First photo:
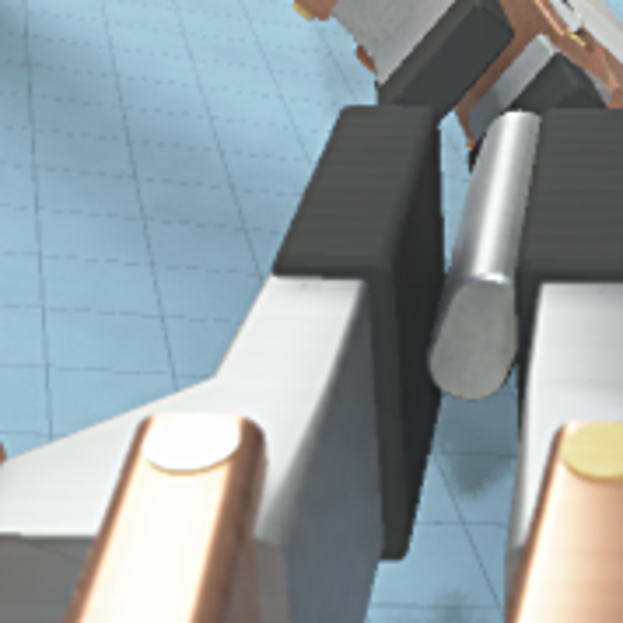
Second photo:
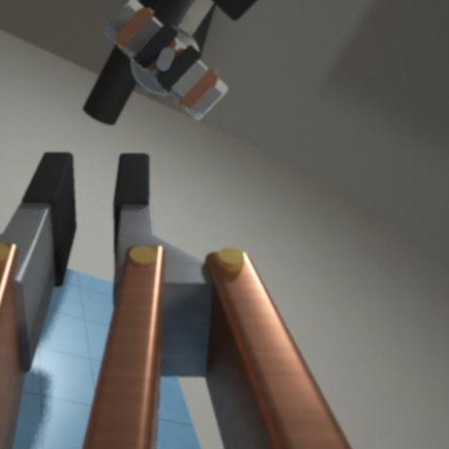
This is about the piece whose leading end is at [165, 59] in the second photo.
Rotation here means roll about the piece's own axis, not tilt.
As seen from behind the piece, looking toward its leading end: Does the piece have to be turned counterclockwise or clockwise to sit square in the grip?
Counterclockwise
